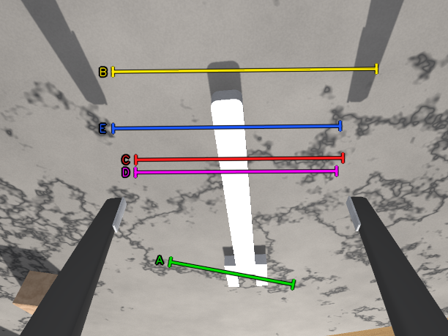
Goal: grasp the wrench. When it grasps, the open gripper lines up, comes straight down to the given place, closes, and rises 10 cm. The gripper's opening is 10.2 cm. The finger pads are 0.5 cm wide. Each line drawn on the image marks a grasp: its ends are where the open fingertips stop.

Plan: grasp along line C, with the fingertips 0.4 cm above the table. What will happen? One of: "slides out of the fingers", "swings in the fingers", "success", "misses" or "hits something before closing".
success
